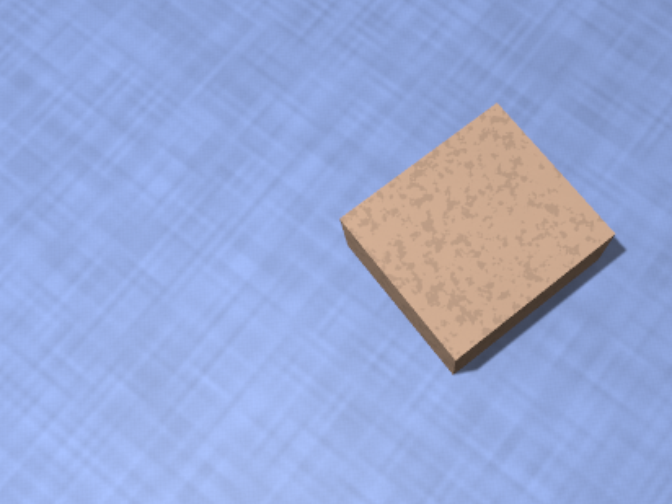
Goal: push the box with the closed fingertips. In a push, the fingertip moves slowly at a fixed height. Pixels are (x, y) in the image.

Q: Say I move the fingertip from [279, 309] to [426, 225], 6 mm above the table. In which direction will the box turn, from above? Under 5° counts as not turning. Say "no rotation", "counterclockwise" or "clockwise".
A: clockwise
